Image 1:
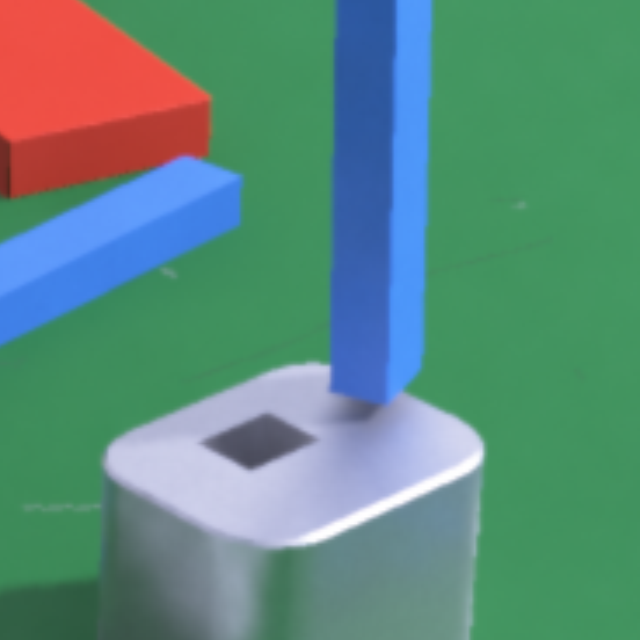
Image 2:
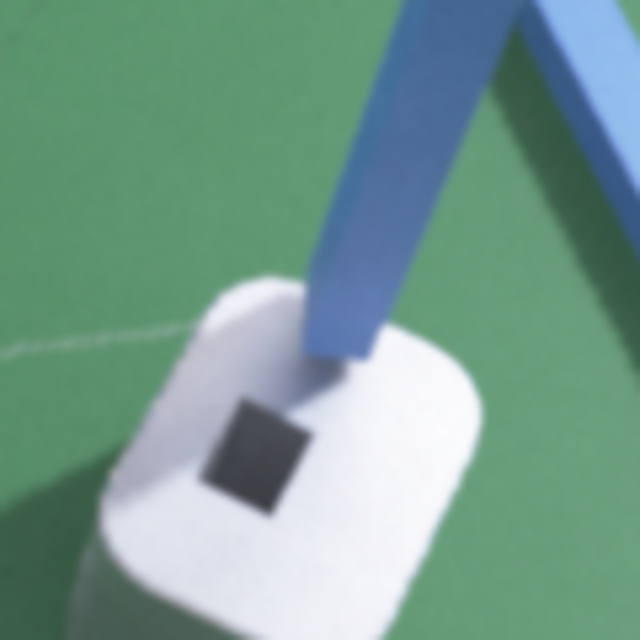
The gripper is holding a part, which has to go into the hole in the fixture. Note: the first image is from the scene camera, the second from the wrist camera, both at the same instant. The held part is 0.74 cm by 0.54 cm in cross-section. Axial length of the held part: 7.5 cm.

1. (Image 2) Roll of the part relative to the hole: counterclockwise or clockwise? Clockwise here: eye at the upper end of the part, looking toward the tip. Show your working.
Across its tip, its midline runs from (303, 311) to (371, 322)
Matched to the hole, that would run from (306, 301) to (369, 332)
So it's rolled about 21° counterclockwise
Final answer: counterclockwise
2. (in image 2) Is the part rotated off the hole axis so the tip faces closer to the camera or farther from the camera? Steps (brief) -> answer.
If it were straight, the part would be seen about 34° from end-on
It's seen about 31° from end-on
Its upper end leans 34 - 31 = 3° closer to the camera, so its tip points farther from the camera
Final answer: farther
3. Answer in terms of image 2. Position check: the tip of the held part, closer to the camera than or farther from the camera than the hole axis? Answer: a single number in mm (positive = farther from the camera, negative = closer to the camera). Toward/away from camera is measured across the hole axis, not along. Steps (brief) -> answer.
Image 2: tip at (337, 316), hole at (256, 456)
Image 1: tip at (375, 379), hole at (259, 441)
Let g be the gap along the axis, d the offset away from image 2's camera, and s the offset to the right in image 2
s ≈ 1.7 mm
In image 2 it looks 12.4 mm out along the axis: 0.5 g + 0.86 d - 0.01 s = 12.4
In image 1 it looks 5.8 mm out along the axis: 0.88 g + 0.37 d - 0.3 s = 5.8
Solving: g = 1.5 mm, d = 13.6 mm
Final answer: 13.6
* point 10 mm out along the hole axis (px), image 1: (264, 336)
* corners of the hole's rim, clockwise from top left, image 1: (196, 442), (267, 412), (321, 439), (250, 471)
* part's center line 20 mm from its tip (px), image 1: (380, 171)
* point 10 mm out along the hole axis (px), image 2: (282, 391)
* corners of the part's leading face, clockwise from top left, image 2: (306, 271), (374, 281), (369, 363), (300, 353)
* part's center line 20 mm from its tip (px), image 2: (390, 181)
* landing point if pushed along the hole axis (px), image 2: (333, 326)
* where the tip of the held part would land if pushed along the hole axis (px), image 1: (374, 394)
